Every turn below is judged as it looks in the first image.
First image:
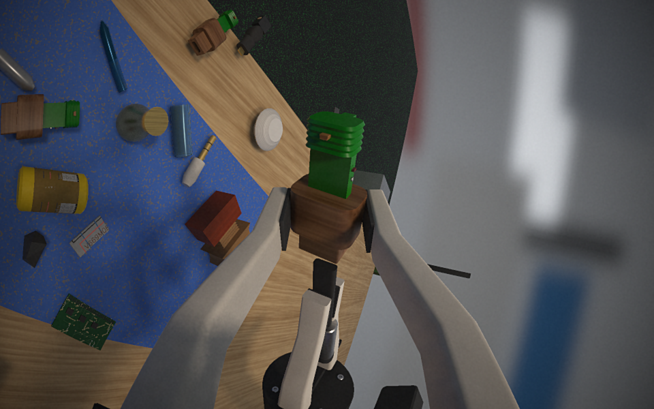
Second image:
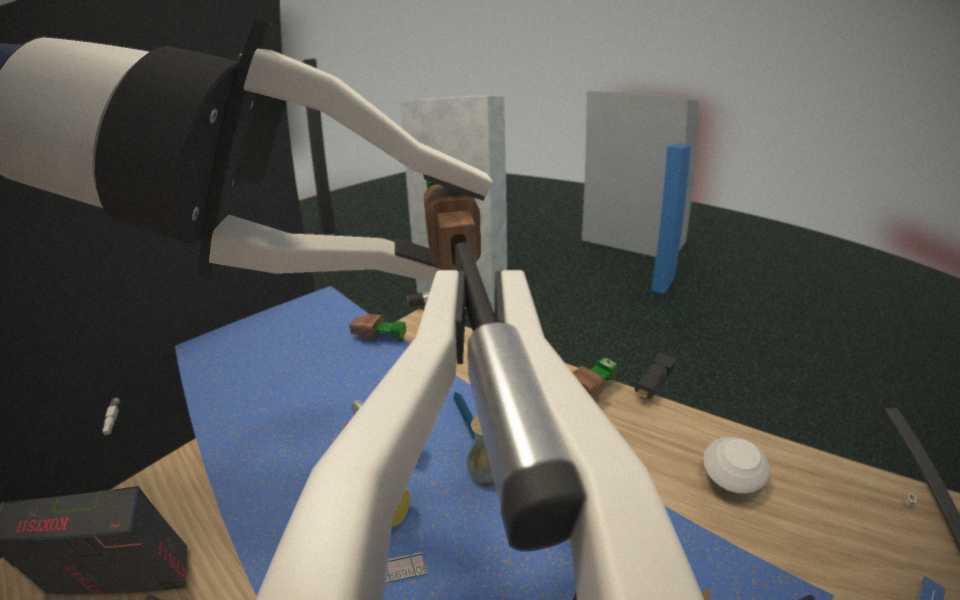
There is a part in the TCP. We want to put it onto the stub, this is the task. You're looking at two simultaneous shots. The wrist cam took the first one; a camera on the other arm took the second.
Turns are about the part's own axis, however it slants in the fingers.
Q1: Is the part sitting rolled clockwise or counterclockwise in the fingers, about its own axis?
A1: Clockwise

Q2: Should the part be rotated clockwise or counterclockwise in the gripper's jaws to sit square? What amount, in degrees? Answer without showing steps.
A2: 26° counterclockwise
